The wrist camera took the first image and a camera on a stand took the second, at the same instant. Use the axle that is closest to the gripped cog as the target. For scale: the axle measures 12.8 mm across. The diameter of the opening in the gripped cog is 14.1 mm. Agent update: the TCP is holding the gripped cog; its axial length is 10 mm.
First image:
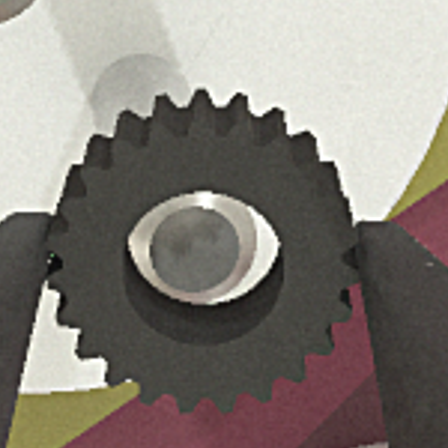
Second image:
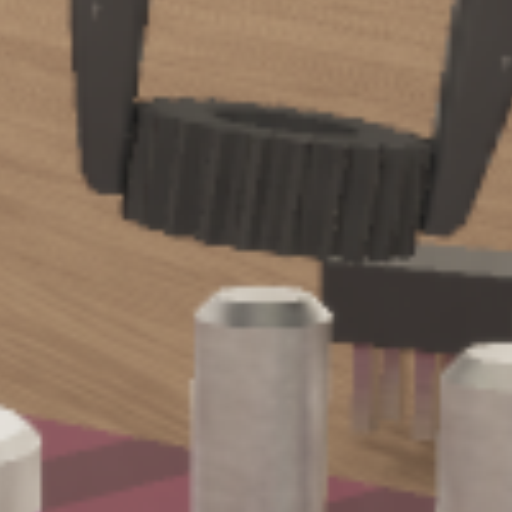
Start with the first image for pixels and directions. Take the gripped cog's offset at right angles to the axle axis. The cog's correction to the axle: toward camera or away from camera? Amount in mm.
Away from camera, 3.7 mm.

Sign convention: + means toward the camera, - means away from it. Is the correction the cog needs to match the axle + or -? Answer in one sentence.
The correction is -.

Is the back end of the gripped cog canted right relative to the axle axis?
No
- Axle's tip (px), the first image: (194,249)
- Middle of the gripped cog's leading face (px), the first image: (204,232)
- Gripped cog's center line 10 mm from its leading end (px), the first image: (203,269)
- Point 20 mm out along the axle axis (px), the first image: (222,325)
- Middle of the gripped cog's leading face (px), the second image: (266,232)
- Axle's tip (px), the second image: (263,294)
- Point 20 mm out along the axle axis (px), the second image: (267,79)
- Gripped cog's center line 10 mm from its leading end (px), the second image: (283,124)
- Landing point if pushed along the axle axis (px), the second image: (265,302)
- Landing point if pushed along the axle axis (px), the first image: (195,211)
